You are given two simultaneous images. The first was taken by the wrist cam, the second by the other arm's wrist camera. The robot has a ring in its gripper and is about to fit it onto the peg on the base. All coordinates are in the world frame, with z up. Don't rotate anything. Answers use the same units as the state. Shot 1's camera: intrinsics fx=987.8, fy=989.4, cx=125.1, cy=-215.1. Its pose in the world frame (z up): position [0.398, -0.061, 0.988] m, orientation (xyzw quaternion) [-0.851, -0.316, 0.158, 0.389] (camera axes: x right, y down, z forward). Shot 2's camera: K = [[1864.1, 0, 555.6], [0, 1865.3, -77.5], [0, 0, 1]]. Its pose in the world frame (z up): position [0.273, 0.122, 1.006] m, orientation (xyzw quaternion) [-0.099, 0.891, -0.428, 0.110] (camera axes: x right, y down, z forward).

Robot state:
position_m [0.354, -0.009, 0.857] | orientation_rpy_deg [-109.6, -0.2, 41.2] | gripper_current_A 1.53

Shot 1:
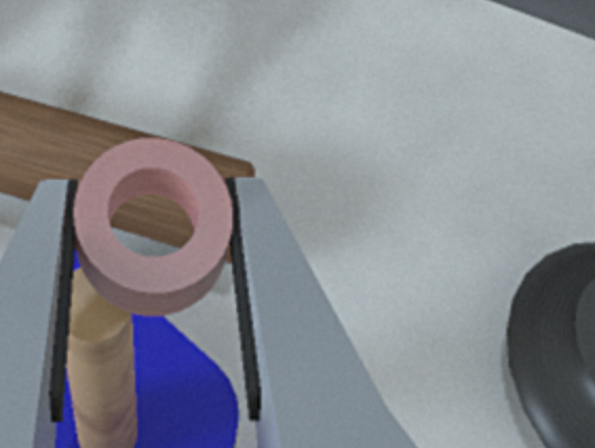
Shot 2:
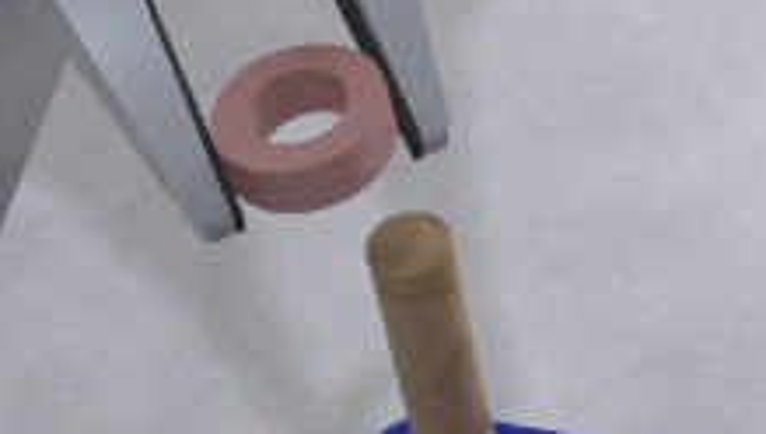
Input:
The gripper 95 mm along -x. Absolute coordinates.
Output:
[0.259, -0.009, 0.857]
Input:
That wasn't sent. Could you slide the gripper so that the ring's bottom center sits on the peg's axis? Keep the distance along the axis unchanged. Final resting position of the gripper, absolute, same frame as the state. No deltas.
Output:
[0.347, -0.015, 0.857]
